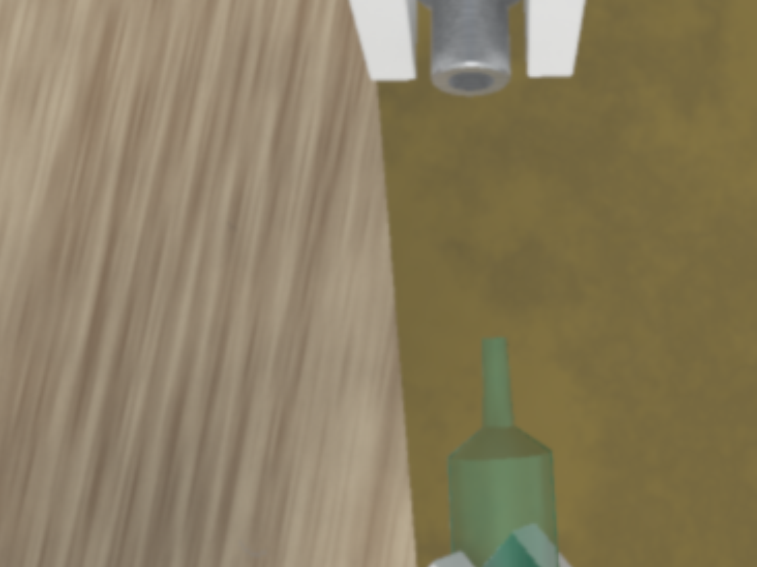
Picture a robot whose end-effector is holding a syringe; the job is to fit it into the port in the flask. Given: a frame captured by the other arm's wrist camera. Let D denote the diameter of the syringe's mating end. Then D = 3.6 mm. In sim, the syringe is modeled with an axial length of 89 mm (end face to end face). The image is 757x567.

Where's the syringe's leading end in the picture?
[494, 338]
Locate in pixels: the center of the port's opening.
[470, 81]
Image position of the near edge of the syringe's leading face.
[494, 338]
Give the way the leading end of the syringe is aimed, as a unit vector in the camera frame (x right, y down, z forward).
[-0.05, -0.97, 0.24]
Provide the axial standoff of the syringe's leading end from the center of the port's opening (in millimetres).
35 mm
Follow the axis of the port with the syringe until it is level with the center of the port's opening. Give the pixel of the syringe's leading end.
[488, 61]
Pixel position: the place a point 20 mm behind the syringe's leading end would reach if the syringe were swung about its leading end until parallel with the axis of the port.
[498, 522]
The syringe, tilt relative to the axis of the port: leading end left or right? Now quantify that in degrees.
Left, 1.7°
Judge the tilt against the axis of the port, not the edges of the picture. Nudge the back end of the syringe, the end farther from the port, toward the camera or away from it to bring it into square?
Toward the camera
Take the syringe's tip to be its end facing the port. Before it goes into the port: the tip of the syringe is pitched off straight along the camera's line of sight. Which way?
Toward the lens
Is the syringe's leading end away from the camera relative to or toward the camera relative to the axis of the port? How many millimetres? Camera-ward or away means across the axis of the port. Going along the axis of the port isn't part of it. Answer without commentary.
Toward, 6 mm
